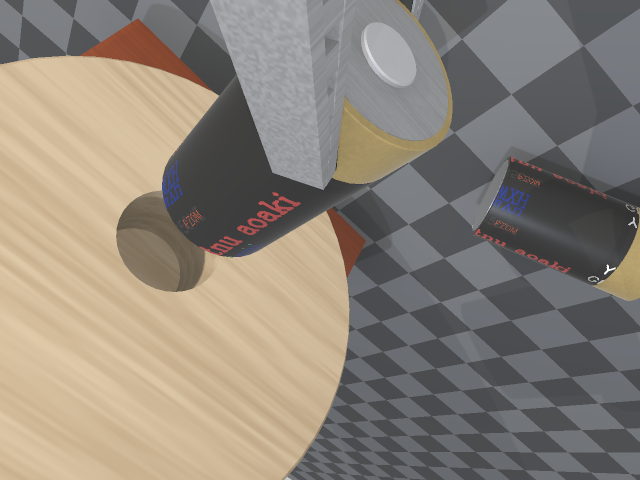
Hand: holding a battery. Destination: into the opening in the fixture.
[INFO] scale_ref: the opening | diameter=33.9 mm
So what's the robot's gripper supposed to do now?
It's lined up and straight, so push it straight in.
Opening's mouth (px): [172, 239]
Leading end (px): [224, 196]
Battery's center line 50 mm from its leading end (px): [344, 93]
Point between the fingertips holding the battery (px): [349, 108]
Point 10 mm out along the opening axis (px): [183, 229]
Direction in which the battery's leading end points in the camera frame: [-0.58, 0.30, 0.75]
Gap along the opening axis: 38 mm
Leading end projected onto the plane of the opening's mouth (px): [173, 240]
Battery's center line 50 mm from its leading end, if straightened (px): [345, 93]
